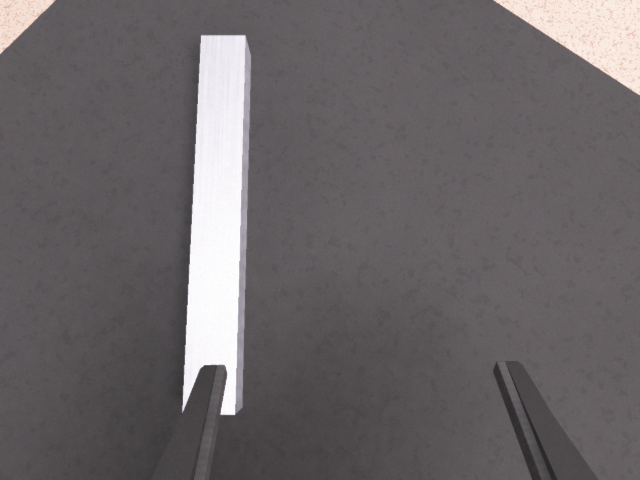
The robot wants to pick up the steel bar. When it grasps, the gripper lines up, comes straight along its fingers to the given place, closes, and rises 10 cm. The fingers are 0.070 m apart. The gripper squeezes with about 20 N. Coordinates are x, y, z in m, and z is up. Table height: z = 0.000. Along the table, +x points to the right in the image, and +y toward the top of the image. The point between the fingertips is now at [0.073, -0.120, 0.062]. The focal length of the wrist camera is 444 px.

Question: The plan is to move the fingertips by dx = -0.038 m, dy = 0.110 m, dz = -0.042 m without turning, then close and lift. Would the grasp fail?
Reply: Yes.

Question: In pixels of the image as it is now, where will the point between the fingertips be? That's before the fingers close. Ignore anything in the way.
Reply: [251, 74]

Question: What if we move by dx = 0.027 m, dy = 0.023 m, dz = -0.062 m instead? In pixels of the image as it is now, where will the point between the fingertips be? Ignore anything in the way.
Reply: [412, 296]

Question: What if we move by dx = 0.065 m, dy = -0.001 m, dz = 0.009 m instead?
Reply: [633, 372]
